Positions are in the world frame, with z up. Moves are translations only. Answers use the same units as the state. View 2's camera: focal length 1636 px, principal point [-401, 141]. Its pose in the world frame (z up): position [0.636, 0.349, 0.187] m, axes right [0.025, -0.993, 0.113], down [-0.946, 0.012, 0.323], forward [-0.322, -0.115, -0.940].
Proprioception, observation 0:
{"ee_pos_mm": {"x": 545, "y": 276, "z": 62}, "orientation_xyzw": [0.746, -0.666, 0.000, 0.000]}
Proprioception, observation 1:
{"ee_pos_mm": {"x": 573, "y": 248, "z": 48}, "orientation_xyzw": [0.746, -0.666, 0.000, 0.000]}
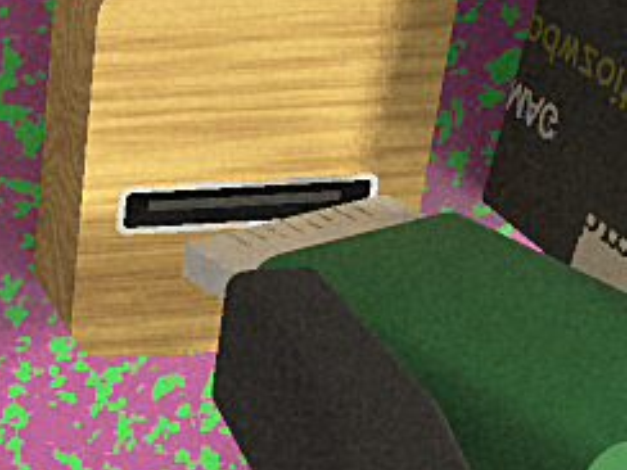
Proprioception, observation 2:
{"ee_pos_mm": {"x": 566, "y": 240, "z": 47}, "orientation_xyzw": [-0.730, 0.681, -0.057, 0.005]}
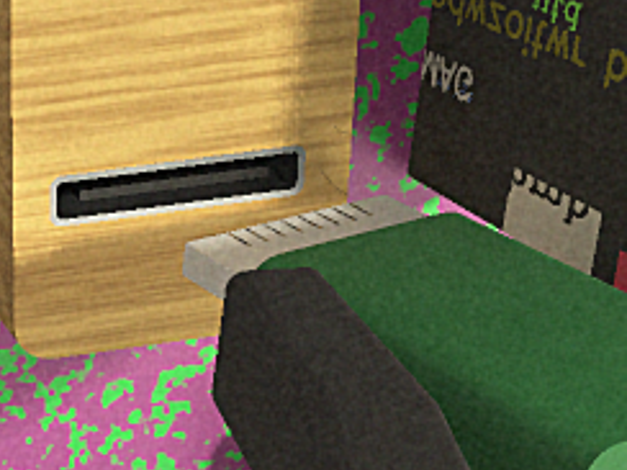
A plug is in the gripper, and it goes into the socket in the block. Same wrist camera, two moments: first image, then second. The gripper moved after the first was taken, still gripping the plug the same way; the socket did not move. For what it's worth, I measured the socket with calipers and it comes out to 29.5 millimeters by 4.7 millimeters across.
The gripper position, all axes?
{"x": 566, "y": 240, "z": 47}

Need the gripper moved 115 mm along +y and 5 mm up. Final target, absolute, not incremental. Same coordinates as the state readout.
{"x": 566, "y": 355, "z": 52}
